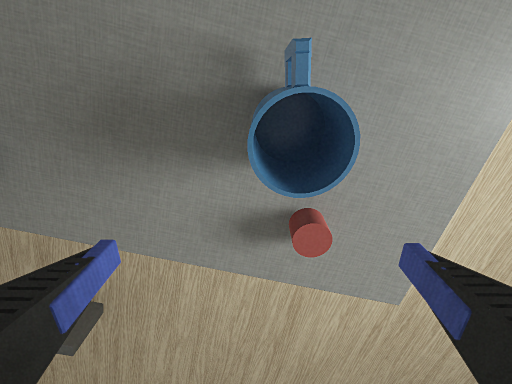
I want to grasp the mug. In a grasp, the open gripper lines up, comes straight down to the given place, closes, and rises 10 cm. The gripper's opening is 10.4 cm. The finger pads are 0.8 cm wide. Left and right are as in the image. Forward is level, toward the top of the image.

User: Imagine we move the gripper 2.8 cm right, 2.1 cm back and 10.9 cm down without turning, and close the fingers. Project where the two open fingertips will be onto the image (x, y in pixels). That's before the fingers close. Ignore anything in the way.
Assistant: [229, 191] and [360, 192]

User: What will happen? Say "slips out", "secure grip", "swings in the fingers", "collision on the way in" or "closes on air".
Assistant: slips out

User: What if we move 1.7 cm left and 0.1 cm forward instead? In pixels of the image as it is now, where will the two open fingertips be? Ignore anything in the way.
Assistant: [72, 248] and [353, 251]

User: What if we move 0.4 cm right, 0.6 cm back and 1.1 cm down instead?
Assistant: [145, 247] and [392, 250]

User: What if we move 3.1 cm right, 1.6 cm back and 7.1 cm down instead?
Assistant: [227, 207] and [386, 208]

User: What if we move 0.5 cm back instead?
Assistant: [121, 261] and [397, 265]

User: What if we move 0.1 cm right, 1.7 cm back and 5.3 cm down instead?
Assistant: [172, 220] and [349, 222]
